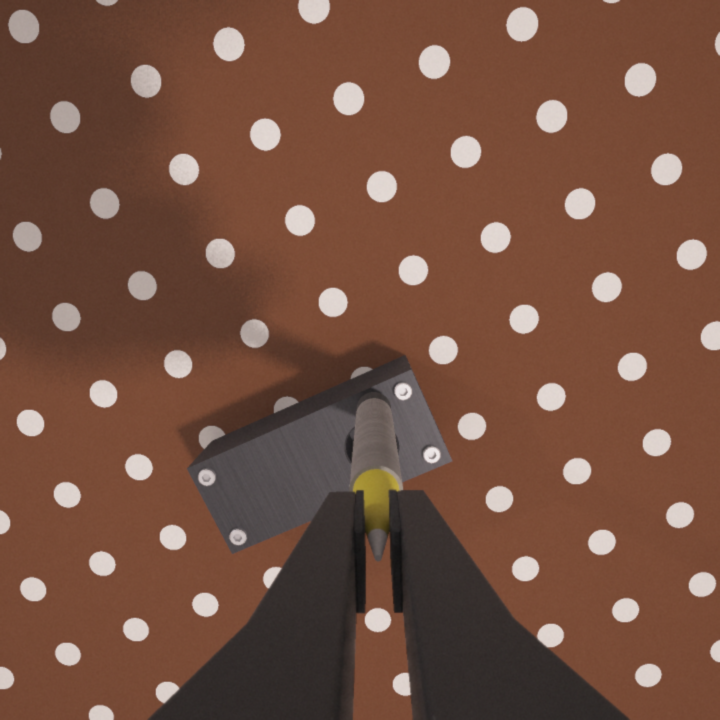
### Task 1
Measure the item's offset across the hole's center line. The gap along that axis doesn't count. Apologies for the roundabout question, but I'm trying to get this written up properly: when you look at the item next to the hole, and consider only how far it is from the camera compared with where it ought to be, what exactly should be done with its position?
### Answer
Move it farther from the camera
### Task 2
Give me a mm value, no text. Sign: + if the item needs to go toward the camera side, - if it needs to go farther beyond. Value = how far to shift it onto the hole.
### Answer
-15
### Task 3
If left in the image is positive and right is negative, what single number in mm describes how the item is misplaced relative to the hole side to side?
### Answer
-1 mm
